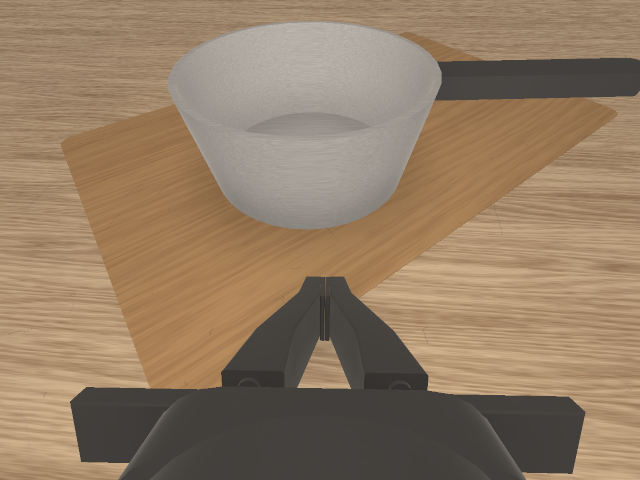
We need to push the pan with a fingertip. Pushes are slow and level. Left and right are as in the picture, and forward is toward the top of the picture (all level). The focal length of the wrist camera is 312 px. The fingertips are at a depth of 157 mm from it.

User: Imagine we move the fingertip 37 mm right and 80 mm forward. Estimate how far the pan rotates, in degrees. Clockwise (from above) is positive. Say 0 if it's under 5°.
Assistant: -16

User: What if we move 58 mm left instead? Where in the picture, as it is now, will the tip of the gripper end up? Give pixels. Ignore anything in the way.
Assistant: [210, 296]

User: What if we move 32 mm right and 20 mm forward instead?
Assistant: [382, 262]
